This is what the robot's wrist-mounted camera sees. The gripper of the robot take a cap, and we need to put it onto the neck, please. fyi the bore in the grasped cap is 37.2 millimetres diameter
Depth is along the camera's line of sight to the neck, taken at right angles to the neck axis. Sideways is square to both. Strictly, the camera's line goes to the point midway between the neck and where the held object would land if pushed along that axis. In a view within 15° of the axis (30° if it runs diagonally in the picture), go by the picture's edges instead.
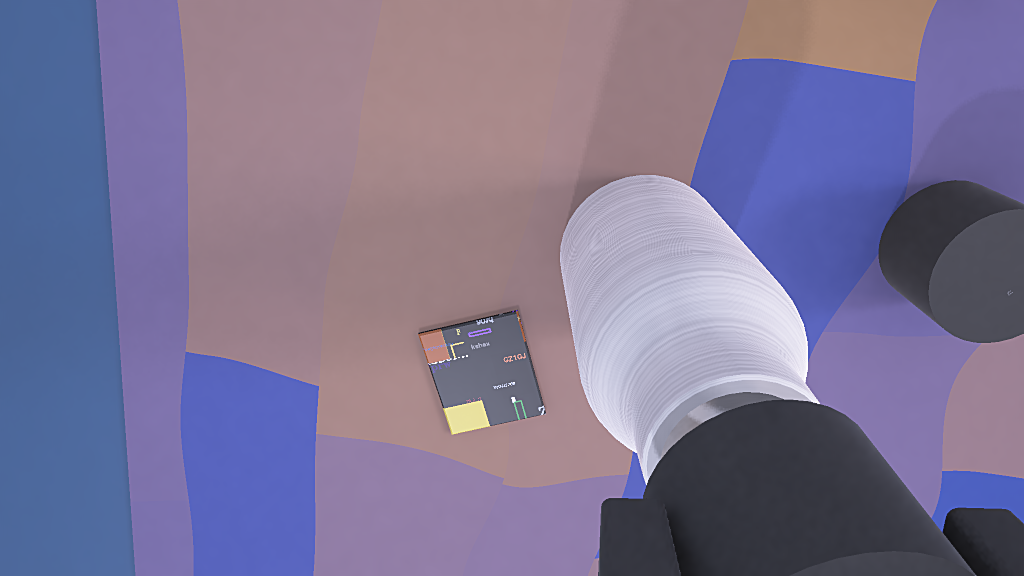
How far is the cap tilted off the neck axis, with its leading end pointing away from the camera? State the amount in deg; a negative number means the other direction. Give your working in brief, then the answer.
If it were straight, the cap would be seen about 42° from end-on
It's seen about 48° from end-on
Its rear end leans 48 - 42 = 6° away from the camera, so its leading end points toward the camera
Answer: -6
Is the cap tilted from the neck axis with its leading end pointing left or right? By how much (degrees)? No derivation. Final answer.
left, 2°
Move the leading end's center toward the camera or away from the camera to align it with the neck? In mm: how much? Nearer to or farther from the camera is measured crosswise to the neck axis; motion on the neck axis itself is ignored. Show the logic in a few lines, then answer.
Leading end at (758, 494), neck at (739, 460)
Gap along the axis ≈ 10.6 mm
Pushed straight on, it lands at (740, 458)
Its miss has a component of 1.5 px toward the camera
Scale that way ≈ 4.36 px/mm
Offset = 1.5 / 4.36 = 0.3 mm
Answer: away, 0.3 mm
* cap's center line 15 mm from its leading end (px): (794, 563)
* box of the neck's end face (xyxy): [647, 379, 831, 533]
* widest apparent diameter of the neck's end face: 188 px
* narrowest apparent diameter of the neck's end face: 149 px
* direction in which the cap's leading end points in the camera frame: [-0.08, -0.47, 0.88]
